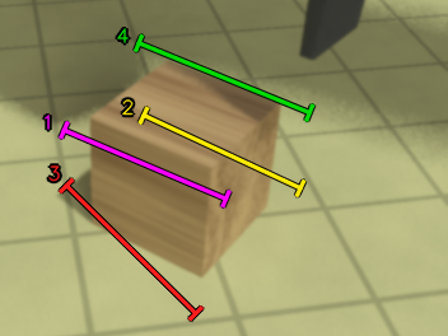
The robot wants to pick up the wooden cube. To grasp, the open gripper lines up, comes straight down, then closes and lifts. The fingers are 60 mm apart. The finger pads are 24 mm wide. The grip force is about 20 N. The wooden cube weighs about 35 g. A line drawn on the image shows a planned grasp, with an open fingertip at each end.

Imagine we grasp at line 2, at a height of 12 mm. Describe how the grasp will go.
It's held firmly, and lifts cleanly.
